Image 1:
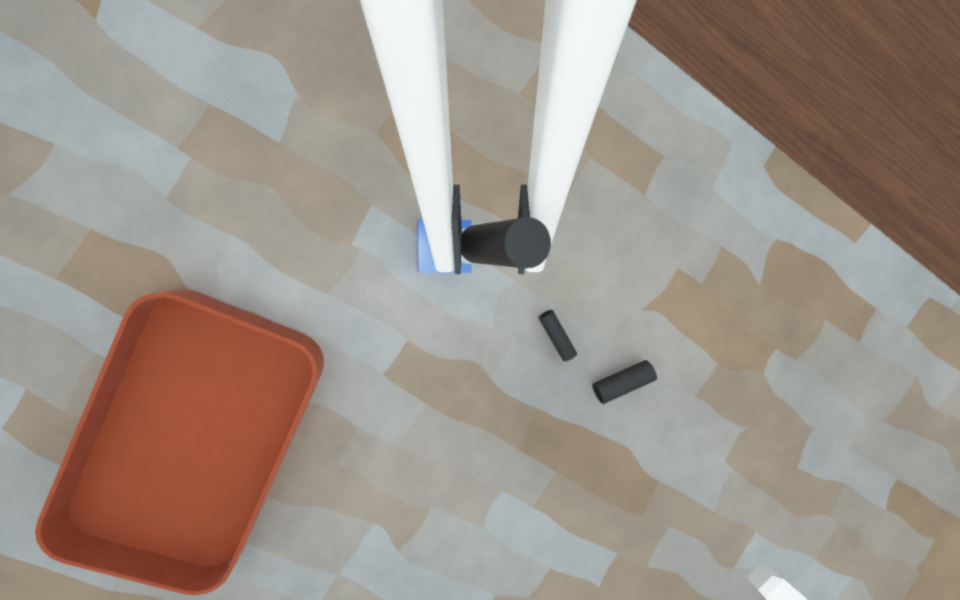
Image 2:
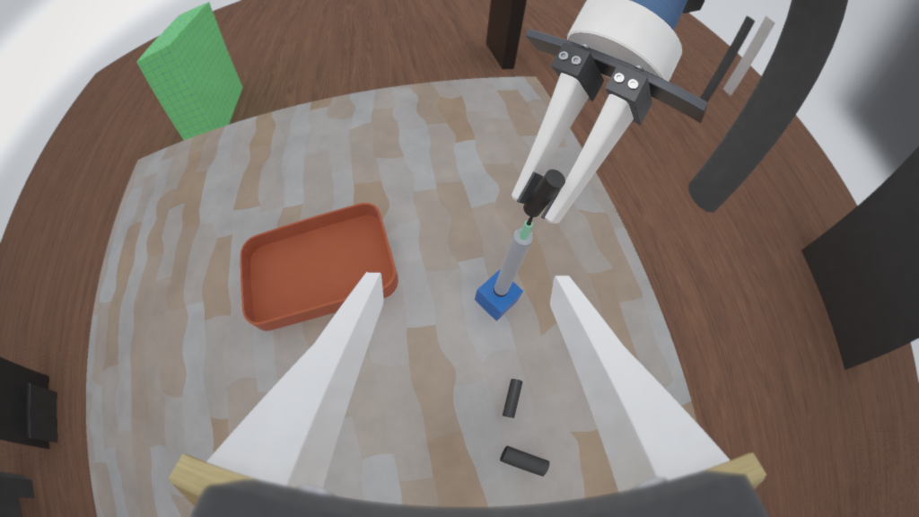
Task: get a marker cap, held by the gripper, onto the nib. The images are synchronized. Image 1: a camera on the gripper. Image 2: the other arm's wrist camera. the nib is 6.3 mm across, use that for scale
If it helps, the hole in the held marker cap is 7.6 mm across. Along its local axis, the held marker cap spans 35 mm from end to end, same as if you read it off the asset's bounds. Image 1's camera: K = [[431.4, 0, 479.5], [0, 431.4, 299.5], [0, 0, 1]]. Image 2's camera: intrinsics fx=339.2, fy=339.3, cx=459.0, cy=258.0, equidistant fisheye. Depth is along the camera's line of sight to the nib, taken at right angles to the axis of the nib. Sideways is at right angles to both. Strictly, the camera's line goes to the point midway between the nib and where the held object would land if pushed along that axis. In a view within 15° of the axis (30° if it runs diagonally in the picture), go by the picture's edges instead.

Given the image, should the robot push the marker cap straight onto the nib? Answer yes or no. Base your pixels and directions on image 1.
No. Swing the marker cap's tail end 10° to the left, pivoting on its leading end. Shift the marker cap 1.8 mm to the right. Then push it straight on.
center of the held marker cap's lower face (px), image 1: [476, 244]
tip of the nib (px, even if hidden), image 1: [480, 245]
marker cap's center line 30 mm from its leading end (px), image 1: [518, 243]
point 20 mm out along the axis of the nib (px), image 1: [493, 245]
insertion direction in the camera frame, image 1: [-0.17, -0.12, 0.98]
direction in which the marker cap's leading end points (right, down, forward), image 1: [-0.34, -0.11, 0.94]
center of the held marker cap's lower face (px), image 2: [531, 209]
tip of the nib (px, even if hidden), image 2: [532, 214]
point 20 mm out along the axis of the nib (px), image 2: [540, 194]
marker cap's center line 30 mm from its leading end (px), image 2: [551, 183]
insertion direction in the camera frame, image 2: [-0.05, 0.46, 0.89]
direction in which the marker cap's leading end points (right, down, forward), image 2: [-0.17, 0.34, 0.93]
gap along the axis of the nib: 3.4 mm
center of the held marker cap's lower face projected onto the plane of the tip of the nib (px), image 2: [530, 212]
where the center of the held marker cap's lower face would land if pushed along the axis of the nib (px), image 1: [474, 244]
